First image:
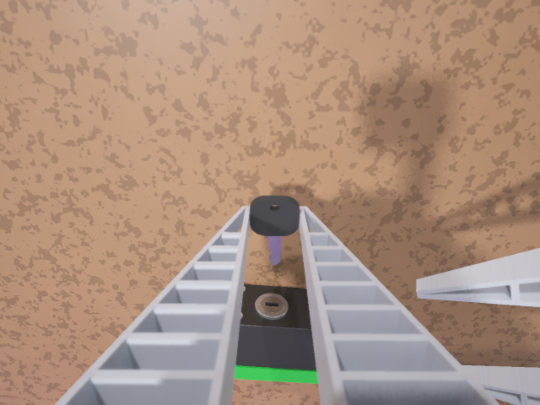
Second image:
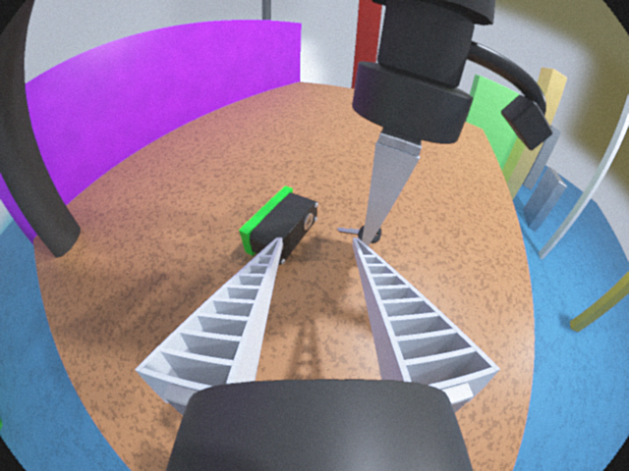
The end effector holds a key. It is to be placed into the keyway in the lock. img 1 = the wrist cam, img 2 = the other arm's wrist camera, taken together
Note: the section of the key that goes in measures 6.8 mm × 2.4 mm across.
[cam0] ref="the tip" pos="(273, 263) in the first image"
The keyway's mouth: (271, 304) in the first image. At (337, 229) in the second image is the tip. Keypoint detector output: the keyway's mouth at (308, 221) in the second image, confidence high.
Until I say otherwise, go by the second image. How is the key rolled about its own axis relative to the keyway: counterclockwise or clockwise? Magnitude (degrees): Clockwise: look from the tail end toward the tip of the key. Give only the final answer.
0°
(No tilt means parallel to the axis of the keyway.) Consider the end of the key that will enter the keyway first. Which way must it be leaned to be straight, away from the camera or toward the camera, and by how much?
Toward the camera, 8°
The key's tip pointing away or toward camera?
away
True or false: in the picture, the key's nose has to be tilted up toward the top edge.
True
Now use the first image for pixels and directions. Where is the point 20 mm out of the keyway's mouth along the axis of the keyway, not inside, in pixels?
(275, 276)
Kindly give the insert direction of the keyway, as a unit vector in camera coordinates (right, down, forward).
[-0.08, 0.88, 0.47]
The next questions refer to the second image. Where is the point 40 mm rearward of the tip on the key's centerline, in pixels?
(376, 234)
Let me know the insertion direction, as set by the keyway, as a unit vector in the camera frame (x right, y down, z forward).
[-0.88, -0.37, 0.29]
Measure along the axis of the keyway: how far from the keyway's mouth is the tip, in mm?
32.1 mm
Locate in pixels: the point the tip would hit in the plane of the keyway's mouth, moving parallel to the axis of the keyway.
(309, 218)
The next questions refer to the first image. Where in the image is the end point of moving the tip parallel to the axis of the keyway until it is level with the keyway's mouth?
(268, 308)
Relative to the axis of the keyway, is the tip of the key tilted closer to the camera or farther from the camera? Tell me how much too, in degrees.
Farther, 15°
